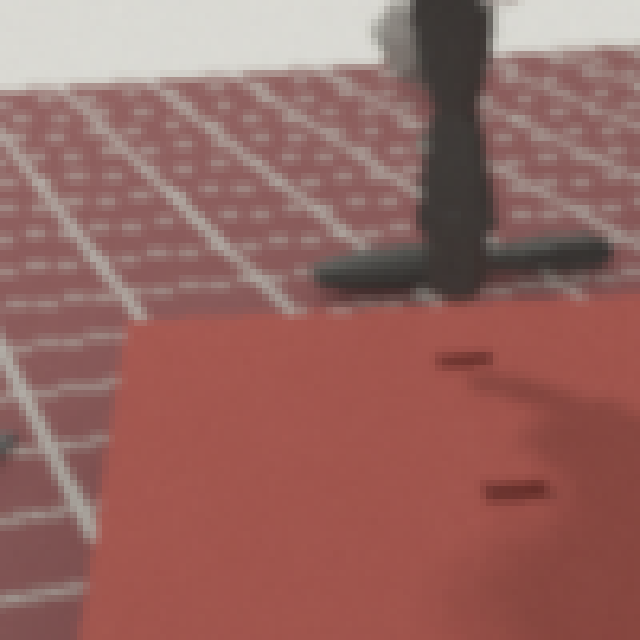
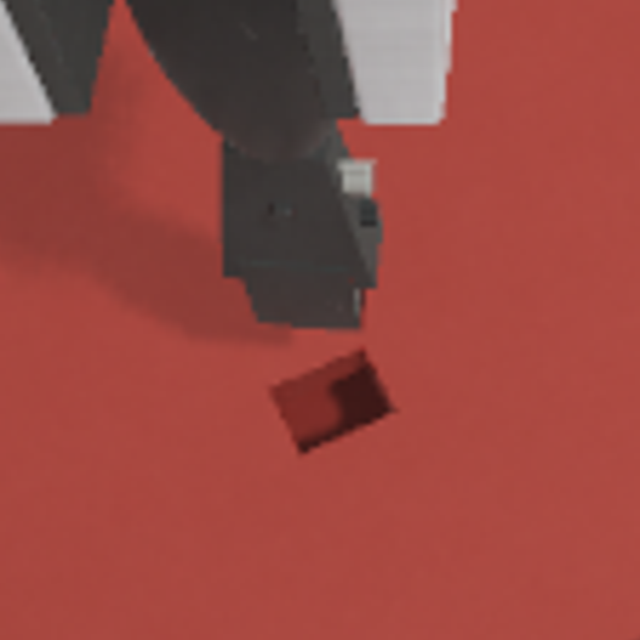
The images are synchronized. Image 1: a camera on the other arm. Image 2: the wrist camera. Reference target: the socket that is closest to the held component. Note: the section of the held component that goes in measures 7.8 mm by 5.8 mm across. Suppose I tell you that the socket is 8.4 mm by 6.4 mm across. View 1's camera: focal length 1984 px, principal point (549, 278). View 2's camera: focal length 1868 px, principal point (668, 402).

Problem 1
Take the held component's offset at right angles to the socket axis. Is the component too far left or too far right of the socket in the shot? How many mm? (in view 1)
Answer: Left, 1.0 mm
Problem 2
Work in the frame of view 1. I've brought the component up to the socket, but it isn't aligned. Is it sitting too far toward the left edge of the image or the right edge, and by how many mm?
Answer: The left edge, 1.0 mm
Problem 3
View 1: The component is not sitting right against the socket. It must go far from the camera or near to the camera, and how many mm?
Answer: Far from the camera, by 3.3 mm.
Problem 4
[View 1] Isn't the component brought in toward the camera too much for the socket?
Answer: Yes
